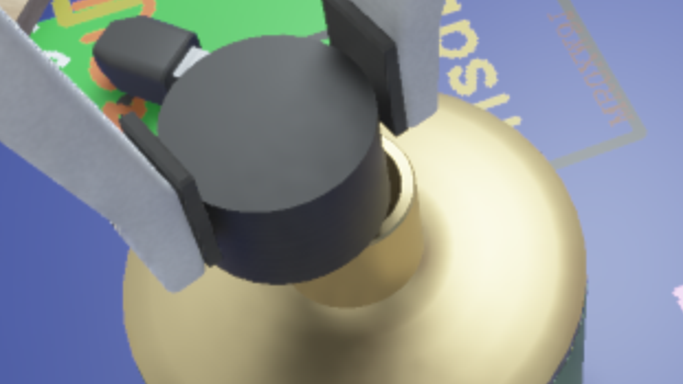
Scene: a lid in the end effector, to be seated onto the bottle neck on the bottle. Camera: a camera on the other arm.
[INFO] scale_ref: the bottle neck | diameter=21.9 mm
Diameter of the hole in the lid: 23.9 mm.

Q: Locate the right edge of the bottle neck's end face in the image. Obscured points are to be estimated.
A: [411, 170]

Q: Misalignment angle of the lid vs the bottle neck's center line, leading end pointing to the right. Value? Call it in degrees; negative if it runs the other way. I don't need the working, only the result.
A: 0

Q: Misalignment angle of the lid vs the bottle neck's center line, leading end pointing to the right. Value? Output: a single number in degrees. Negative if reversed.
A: 0

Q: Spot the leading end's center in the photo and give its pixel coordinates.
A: [288, 197]

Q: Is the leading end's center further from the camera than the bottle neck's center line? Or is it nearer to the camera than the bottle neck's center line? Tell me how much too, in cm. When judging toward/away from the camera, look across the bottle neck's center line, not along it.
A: 0.4 cm nearer

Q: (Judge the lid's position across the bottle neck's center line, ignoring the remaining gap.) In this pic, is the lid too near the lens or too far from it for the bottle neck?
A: Too near

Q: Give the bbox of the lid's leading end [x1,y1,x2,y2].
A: [186, 115, 389, 286]

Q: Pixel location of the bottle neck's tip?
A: [339, 186]

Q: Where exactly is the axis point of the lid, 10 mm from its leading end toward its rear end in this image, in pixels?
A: [277, 156]

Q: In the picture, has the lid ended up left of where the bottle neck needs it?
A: Yes

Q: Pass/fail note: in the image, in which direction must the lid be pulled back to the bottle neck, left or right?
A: Right

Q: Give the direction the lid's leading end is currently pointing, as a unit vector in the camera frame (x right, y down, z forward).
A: [0.01, 0.56, 0.83]

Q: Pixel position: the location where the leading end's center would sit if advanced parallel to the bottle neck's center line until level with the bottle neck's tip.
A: [294, 221]

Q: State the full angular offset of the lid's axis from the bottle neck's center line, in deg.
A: 0
